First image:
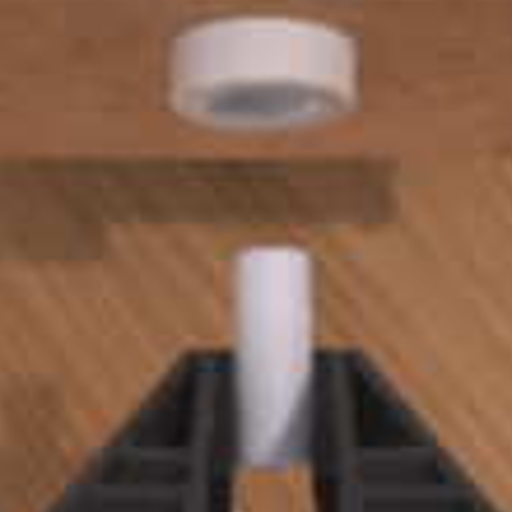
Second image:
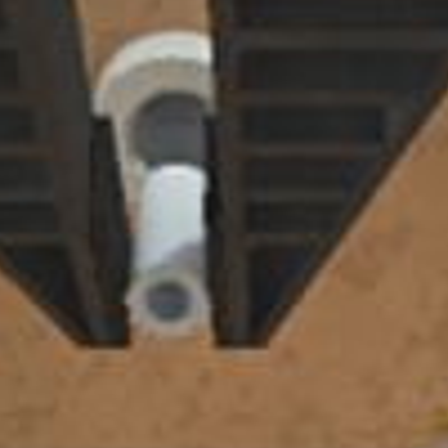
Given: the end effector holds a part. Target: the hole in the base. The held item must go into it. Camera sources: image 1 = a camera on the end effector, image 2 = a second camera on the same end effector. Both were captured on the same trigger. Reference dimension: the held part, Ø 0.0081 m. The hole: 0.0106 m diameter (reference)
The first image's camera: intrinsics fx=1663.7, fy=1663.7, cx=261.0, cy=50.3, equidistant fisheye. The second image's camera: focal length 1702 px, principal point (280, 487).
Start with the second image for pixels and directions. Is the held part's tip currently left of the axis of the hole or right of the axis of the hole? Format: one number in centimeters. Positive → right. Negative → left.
0.1
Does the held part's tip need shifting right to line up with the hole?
no
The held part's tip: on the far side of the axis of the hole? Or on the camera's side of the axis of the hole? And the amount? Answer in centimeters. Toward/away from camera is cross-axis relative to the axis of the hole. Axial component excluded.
0.0 cm
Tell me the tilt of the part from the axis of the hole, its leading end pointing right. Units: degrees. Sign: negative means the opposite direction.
-1
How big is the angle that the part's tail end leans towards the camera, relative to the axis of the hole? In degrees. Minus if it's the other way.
0
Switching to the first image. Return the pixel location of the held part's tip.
(271, 256)
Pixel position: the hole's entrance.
(262, 107)
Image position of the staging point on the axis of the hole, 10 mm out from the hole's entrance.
(262, 196)
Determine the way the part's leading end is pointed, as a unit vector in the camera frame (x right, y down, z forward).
[-0.01, -0.95, 0.32]
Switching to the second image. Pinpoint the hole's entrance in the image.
(175, 138)
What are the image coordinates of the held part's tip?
(177, 200)
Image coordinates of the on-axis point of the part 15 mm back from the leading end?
(171, 265)
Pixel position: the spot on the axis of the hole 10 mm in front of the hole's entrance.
(171, 174)
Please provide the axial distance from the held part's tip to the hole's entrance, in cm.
1.7
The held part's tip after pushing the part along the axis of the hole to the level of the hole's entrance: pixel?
(184, 137)
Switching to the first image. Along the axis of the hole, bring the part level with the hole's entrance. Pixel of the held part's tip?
(271, 106)
